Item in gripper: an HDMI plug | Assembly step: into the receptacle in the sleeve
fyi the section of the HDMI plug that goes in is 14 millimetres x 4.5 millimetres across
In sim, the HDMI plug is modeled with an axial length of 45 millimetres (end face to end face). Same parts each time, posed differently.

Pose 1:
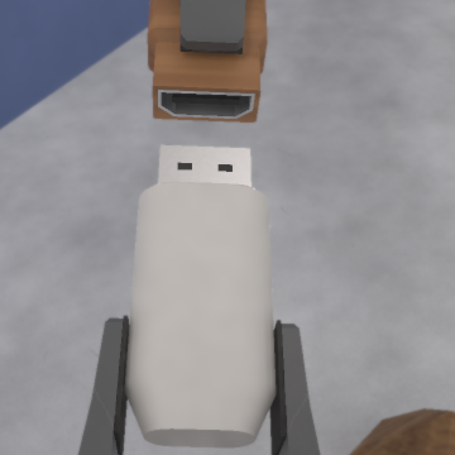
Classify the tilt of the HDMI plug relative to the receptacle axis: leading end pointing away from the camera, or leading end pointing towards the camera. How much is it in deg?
0°
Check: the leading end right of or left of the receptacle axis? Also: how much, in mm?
0.0 mm
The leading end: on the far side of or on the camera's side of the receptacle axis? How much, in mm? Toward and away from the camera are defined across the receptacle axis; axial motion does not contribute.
0.0 mm
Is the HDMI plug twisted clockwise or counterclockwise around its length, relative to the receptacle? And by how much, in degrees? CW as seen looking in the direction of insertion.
0°
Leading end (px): [204, 154]
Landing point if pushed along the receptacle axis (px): [205, 104]
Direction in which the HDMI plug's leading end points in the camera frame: [0.01, -0.83, 0.56]

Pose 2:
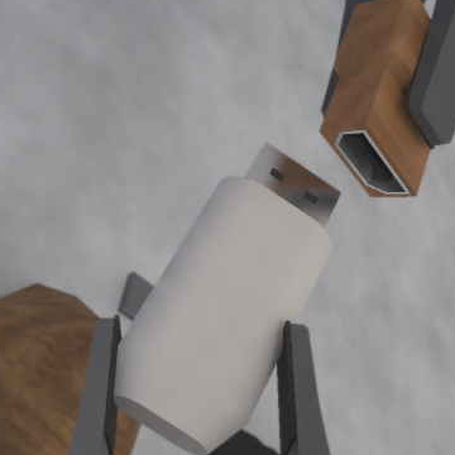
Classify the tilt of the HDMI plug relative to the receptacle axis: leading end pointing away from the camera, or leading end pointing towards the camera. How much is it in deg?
8° away
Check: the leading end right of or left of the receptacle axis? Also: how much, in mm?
9.6 mm left
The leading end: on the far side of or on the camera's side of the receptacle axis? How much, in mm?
6.9 mm to the far side
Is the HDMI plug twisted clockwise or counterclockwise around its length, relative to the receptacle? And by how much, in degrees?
35° counterclockwise
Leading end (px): [298, 172]
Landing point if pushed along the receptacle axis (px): [301, 165]
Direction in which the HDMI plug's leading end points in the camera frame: [0.45, -0.73, 0.51]

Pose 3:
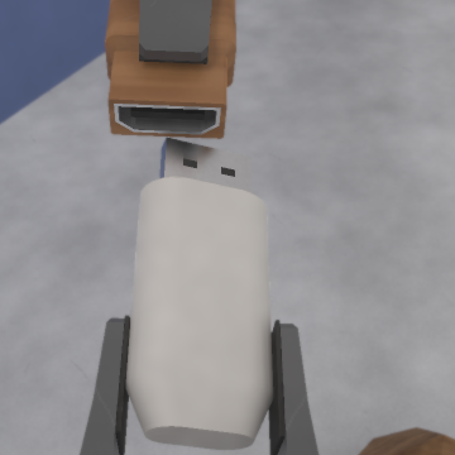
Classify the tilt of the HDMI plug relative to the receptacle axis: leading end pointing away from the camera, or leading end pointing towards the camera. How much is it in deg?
0°
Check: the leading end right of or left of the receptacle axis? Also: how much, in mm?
6.0 mm right
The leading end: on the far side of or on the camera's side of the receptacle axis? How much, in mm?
6.5 mm to the far side
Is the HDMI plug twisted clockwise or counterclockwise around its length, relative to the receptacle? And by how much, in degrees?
17° clockwise
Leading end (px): [204, 154]
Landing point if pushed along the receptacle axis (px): [205, 148]
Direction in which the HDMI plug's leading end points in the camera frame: [0.01, -0.83, 0.56]

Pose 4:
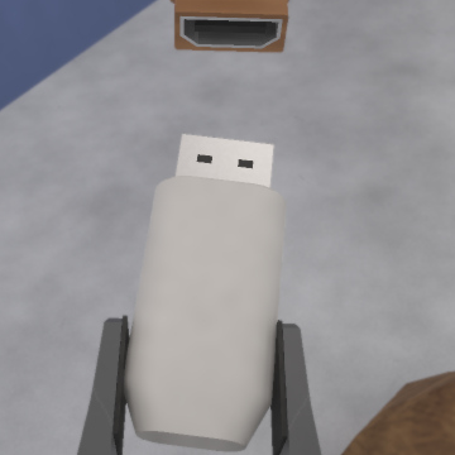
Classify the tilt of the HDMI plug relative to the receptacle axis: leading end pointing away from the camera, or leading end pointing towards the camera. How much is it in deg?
3° towards
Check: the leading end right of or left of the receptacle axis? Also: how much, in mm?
0.6 mm left
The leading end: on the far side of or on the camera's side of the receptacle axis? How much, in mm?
8.1 mm to the far side
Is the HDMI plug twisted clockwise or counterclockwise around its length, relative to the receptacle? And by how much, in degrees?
1° clockwise
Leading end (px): [227, 146]
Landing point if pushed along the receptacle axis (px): [226, 68]
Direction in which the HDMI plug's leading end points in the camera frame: [0.11, -0.87, 0.48]

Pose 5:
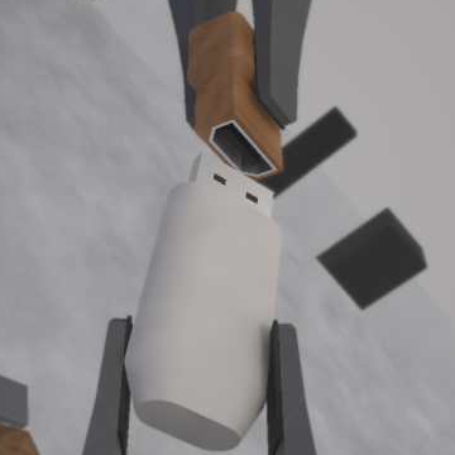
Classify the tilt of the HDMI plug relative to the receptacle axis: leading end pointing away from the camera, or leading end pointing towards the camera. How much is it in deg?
11° away
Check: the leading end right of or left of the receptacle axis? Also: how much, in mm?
1.6 mm left
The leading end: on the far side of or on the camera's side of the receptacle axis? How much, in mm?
2.8 mm to the camera's side
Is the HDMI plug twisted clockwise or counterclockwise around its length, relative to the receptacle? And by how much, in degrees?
27° counterclockwise
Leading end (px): [231, 178]
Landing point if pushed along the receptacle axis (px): [230, 141]
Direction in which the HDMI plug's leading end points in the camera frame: [0.14, -0.70, 0.70]

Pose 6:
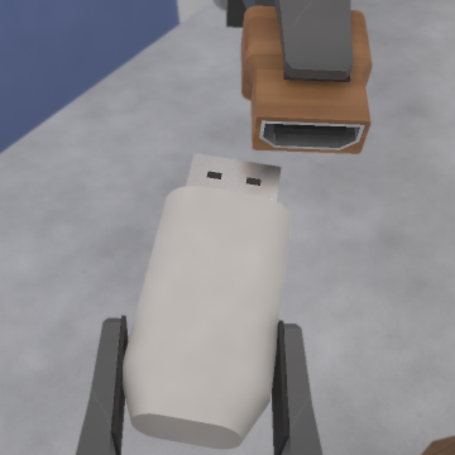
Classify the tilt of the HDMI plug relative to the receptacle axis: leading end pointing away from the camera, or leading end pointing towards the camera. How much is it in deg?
7° away
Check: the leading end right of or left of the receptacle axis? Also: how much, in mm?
11.8 mm left
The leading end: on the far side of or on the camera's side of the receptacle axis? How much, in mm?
4.5 mm to the far side
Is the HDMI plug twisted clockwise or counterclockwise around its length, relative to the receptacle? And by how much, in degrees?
0°
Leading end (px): [236, 168]
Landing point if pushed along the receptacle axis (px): [236, 157]
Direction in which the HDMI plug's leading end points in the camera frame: [0.16, -0.76, 0.63]

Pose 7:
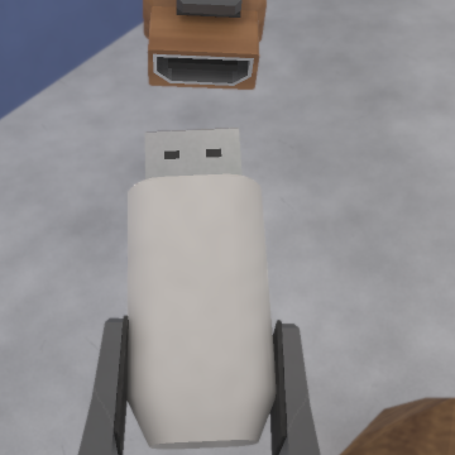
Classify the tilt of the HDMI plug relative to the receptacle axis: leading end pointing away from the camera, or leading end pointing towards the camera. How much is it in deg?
10° towards
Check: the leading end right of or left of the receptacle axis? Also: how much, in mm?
1.3 mm left
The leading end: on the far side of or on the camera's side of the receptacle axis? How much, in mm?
0.8 mm to the far side
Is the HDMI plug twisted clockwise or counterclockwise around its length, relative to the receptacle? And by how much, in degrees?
4° counterclockwise
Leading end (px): [192, 136]
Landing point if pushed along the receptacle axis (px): [194, 73]
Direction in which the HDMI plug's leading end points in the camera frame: [-0.04, -0.91, 0.40]

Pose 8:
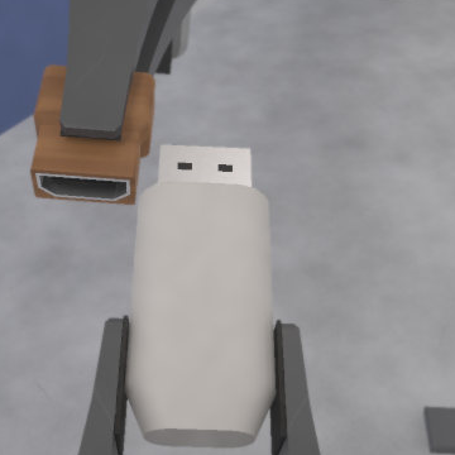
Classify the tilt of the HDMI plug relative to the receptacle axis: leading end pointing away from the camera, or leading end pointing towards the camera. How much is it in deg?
1° towards
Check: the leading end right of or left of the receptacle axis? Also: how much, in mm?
19.0 mm right
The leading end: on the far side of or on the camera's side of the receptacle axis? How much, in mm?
14.1 mm to the camera's side
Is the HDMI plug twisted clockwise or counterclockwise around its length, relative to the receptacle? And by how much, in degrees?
1° counterclockwise
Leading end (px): [204, 154]
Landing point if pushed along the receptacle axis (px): [205, 149]
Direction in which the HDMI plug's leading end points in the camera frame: [0.01, -0.83, 0.56]
